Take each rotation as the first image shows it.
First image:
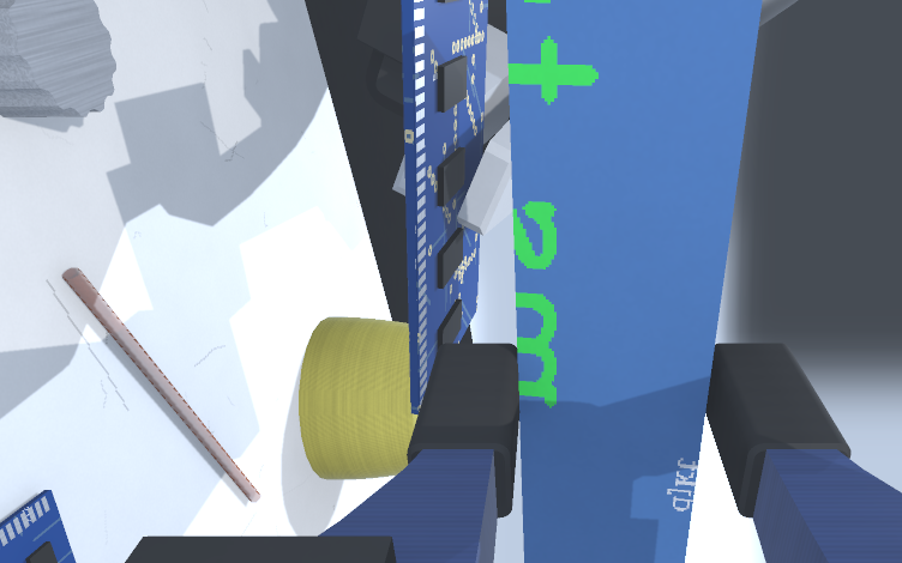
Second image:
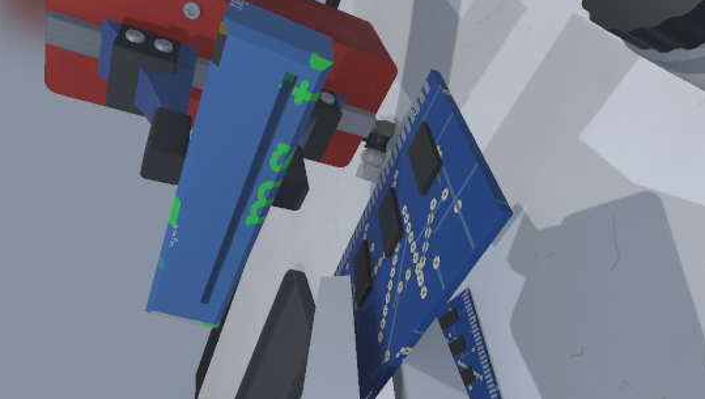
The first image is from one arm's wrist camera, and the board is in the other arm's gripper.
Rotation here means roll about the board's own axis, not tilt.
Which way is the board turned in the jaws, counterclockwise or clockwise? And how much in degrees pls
Counterclockwise, 21 degrees
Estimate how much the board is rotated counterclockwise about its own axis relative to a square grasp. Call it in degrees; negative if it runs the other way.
21
